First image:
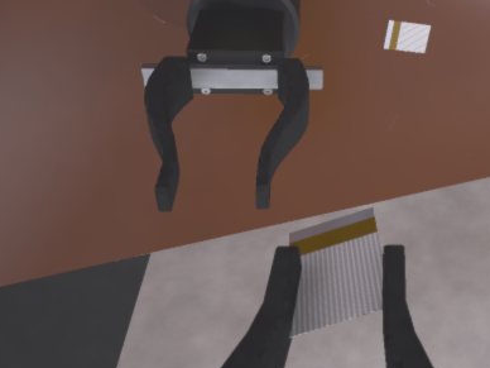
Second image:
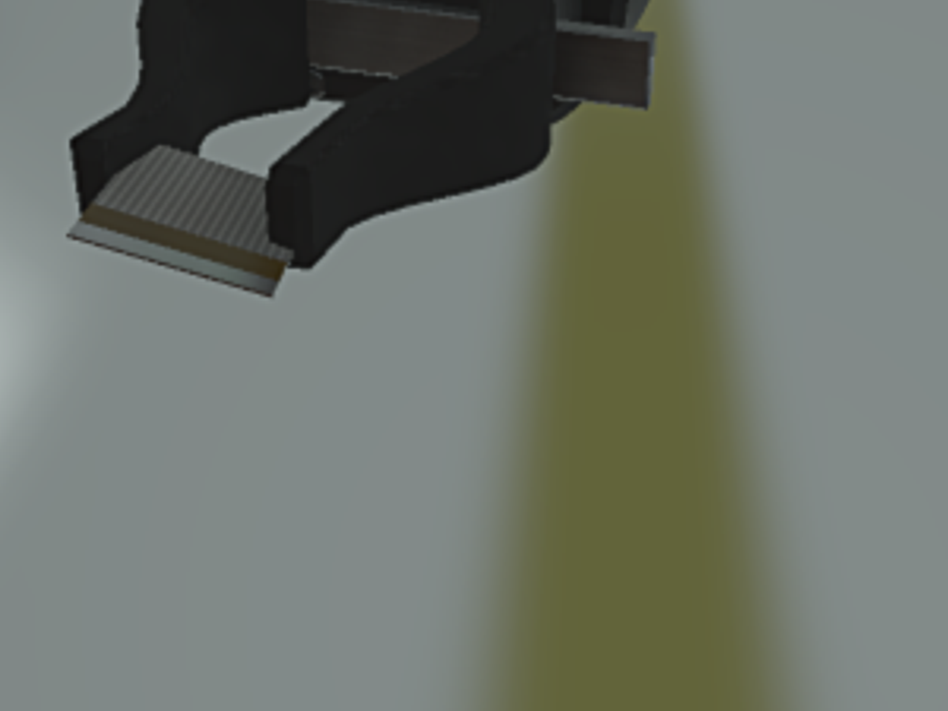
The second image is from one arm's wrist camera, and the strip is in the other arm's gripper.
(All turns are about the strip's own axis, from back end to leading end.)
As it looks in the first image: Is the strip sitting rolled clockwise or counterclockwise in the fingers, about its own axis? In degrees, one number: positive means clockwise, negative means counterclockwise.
-14
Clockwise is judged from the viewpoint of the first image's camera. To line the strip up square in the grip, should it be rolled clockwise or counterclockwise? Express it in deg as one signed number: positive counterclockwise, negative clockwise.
-14
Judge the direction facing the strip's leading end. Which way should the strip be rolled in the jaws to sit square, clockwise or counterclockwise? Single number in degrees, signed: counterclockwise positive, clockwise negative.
14
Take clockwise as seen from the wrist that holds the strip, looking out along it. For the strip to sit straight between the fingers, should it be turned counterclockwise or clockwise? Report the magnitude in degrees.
clockwise, 14 degrees
